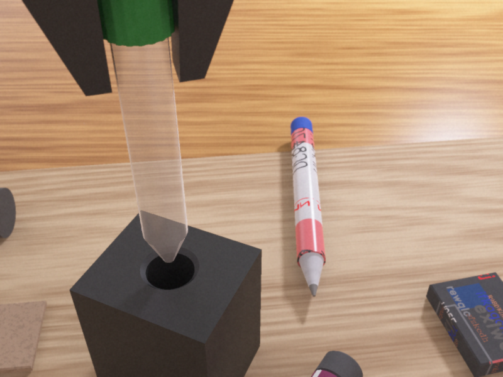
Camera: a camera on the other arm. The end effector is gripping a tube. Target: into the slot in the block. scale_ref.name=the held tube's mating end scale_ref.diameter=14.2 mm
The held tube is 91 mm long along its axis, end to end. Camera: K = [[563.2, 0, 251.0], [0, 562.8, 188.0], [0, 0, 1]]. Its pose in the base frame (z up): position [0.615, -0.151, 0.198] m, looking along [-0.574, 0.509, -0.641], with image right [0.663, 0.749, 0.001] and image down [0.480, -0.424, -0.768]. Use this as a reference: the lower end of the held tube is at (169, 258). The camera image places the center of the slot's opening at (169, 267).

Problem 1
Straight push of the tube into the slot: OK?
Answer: Yes. It's lined up and straight, so push it straight in.

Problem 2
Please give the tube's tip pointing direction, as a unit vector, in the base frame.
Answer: [0.00, 0.00, -1.00]

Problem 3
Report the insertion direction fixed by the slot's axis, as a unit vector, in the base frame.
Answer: [0.00, 0.00, -1.00]

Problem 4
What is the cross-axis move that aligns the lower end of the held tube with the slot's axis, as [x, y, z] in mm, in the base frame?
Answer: [-0.1, -0.1, 0.0]

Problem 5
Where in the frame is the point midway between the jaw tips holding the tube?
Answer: (143, 77)

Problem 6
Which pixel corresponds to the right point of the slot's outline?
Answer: (194, 263)

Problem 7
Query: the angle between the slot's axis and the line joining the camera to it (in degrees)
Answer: 43°

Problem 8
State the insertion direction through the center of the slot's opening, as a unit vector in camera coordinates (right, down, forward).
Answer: [0.00, 0.77, 0.64]

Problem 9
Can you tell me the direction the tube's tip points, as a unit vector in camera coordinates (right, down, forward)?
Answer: [0.00, 0.77, 0.64]

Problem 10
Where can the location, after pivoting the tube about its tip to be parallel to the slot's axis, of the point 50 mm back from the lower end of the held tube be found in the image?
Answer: (152, 132)

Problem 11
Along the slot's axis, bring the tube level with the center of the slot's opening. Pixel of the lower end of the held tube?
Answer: (170, 267)
